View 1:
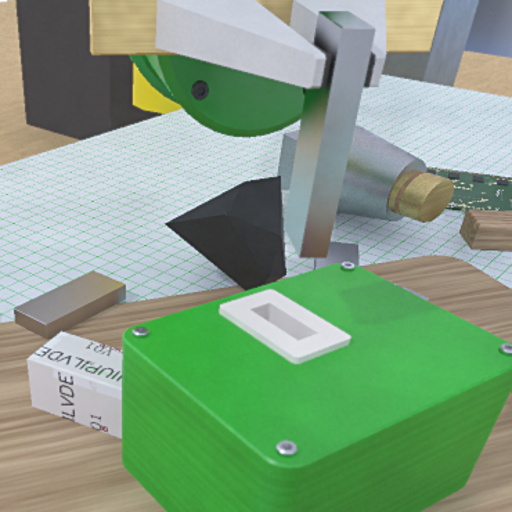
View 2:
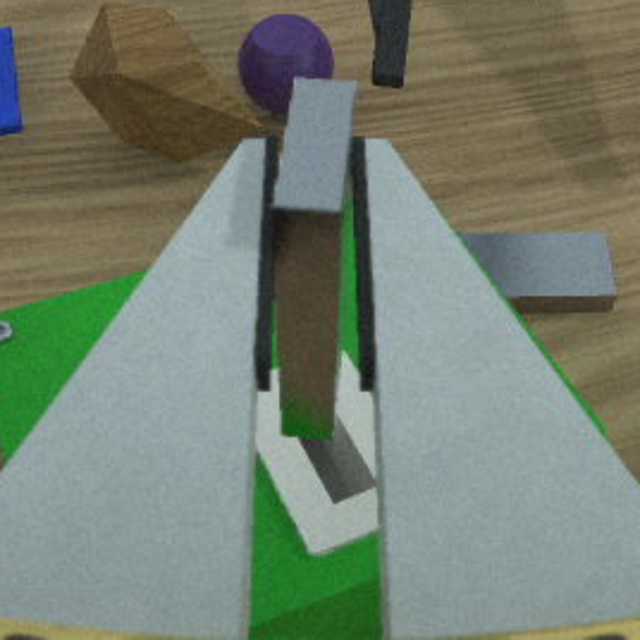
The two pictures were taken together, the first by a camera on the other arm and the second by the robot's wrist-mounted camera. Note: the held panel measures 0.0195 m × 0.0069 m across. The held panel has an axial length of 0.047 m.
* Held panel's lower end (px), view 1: (304, 242)
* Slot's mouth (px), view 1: (283, 320)
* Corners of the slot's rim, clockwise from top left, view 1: (249, 309), (269, 302), (318, 333), (298, 340)
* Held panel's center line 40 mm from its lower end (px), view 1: (338, 60)
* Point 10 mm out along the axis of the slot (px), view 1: (289, 287)
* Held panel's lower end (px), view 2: (314, 379)
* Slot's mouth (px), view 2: (327, 444)
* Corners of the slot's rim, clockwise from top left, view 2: (279, 403), (322, 387), (378, 485), (333, 504)
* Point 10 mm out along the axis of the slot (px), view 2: (328, 414)
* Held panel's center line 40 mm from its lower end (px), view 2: (316, 187)
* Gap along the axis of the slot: 21.8 mm
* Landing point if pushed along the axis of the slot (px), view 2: (314, 448)
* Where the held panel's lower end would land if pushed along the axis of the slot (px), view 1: (289, 319)
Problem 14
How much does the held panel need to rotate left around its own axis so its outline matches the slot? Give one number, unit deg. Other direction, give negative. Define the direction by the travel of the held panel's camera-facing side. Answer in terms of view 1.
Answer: -30
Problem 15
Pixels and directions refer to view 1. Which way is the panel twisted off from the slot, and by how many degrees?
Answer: Clockwise, 30°
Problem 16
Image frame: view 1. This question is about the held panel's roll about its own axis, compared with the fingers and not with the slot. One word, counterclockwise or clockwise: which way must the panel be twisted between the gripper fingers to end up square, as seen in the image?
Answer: counterclockwise
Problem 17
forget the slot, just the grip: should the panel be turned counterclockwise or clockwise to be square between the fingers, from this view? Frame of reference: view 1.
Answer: counterclockwise
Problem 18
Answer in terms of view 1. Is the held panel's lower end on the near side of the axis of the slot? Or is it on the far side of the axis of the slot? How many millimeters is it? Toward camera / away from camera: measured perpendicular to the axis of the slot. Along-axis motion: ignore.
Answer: Far side, 1.6 mm
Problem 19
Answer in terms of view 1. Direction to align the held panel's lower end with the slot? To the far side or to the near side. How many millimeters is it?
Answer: Near side, 1.6 mm
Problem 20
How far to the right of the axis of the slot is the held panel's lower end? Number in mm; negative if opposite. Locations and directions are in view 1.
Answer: 1.5
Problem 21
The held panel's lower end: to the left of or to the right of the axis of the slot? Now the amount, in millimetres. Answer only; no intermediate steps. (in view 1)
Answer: Right, 1.5 mm
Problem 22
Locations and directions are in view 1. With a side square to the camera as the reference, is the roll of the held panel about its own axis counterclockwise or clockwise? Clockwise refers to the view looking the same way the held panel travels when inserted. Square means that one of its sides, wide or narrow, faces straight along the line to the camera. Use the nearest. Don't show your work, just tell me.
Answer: Counterclockwise
